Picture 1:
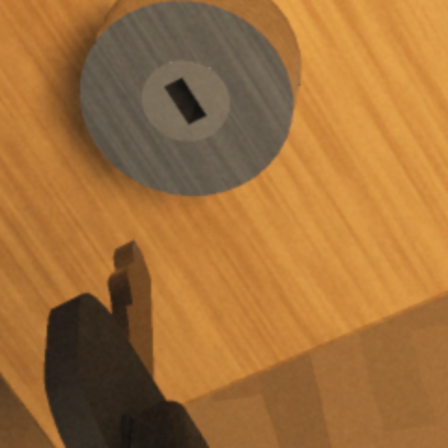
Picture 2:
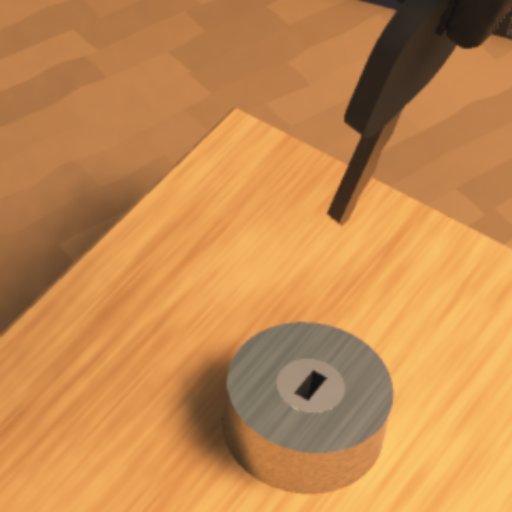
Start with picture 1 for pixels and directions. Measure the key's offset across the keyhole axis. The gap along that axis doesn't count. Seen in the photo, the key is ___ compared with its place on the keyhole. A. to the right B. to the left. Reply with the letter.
B
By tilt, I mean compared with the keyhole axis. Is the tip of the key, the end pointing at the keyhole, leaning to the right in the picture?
No
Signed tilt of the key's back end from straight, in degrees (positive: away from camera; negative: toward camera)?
-7.1°
